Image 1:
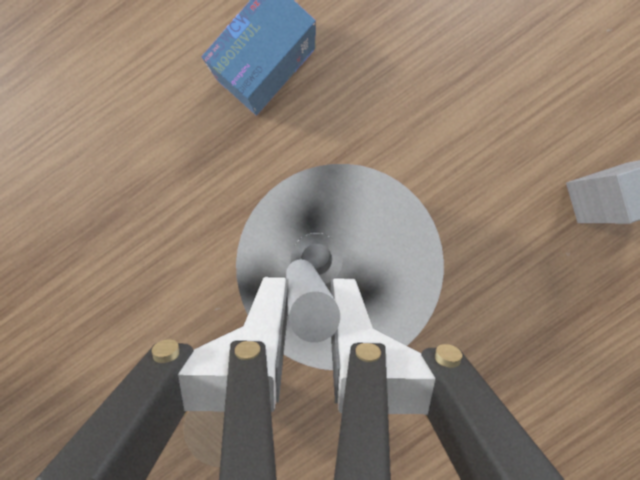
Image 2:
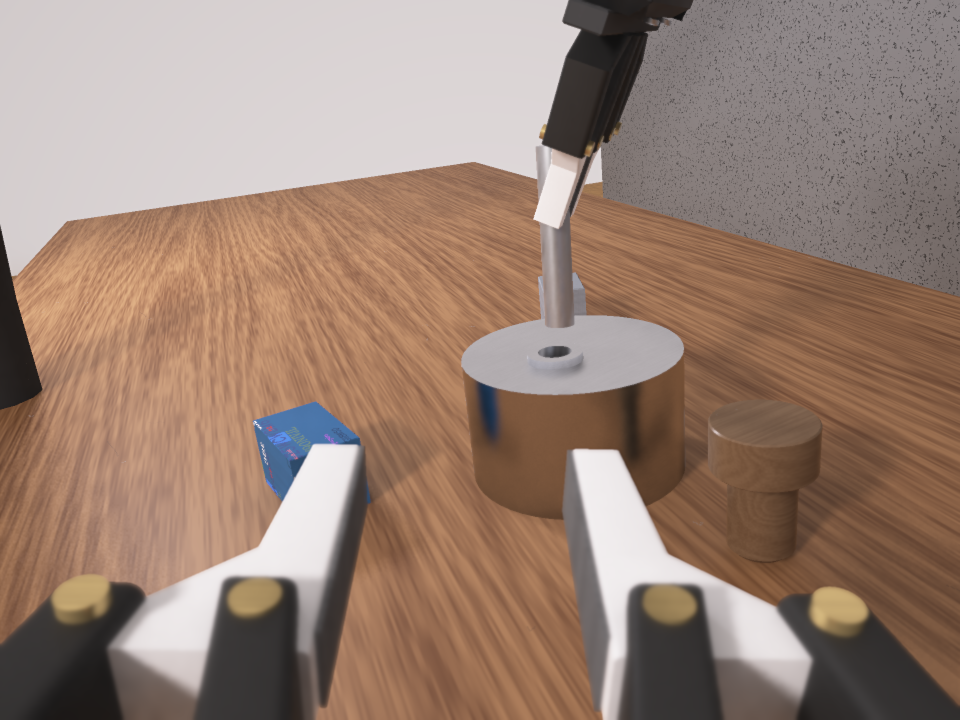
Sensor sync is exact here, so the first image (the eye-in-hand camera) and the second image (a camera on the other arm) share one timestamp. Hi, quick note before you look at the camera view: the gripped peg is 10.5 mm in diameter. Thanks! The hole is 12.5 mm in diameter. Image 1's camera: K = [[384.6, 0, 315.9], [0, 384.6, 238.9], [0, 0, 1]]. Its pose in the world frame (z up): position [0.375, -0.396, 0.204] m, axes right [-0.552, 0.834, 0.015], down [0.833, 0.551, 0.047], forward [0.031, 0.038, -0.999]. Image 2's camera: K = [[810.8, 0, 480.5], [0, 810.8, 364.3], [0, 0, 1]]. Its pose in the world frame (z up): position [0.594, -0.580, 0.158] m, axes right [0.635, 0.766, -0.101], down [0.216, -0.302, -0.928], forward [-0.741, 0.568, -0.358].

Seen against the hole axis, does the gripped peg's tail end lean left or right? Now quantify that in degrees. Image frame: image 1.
Right, 4°
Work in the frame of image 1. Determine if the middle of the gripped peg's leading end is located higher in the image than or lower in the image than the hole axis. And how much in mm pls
Lower, 4 mm
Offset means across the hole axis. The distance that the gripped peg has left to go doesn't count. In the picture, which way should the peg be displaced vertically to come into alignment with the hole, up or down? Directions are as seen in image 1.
Up
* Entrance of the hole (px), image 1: (316,259)
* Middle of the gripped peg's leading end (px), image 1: (300,274)
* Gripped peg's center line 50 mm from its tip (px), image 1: (310,303)
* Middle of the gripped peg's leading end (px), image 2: (559,324)
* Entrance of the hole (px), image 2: (554,351)
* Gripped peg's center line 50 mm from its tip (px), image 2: (552,182)
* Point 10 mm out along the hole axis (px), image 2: (552,326)
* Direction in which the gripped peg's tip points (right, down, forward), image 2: [0.08, 0.95, 0.29]
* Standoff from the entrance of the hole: 13 mm
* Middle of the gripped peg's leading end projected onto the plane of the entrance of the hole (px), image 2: (562,357)
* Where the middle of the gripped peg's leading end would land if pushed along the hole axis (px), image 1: (301,269)
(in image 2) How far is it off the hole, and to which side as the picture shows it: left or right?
3 mm to the right
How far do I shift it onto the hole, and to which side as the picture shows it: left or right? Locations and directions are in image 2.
3 mm to the left
